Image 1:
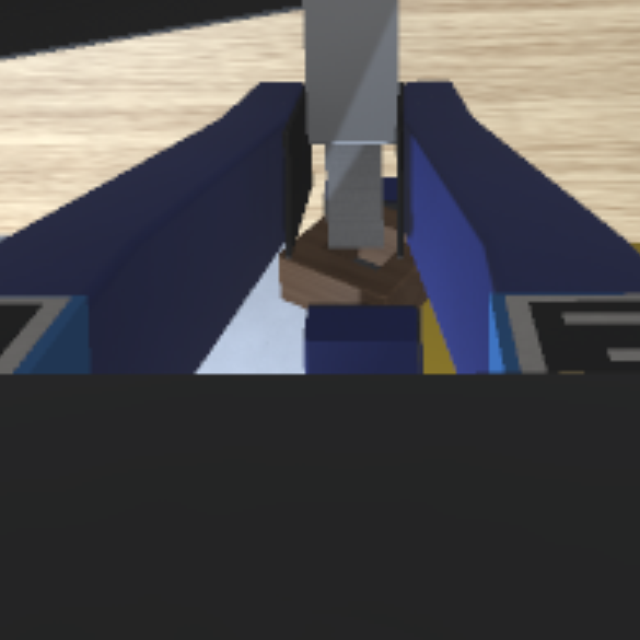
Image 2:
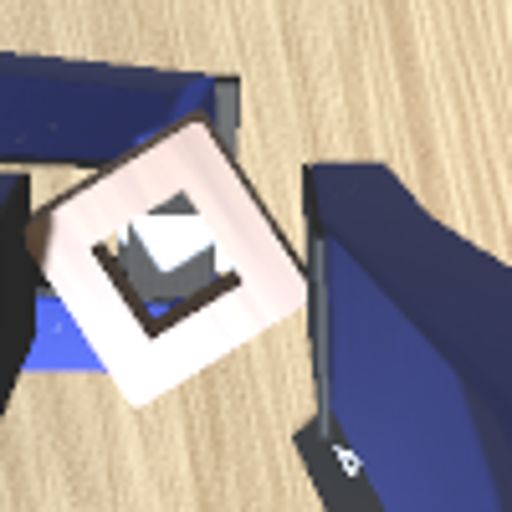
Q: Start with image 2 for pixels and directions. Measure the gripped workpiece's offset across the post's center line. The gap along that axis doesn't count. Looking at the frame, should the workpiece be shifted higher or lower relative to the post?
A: Lower
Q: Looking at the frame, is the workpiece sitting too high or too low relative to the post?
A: Too high
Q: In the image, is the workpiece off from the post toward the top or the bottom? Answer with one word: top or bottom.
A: top
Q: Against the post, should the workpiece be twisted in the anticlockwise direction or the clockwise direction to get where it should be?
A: clockwise
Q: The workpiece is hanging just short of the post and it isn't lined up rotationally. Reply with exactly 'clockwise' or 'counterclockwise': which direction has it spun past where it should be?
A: counterclockwise
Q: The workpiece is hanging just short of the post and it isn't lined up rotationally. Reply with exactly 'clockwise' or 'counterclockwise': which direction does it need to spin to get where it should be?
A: clockwise
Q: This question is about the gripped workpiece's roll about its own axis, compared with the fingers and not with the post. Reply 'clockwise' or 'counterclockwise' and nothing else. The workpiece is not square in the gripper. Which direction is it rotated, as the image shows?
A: counterclockwise
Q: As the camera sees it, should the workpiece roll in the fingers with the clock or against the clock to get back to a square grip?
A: with the clock
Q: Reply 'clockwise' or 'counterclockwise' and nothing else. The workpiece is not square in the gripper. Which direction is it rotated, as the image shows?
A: counterclockwise
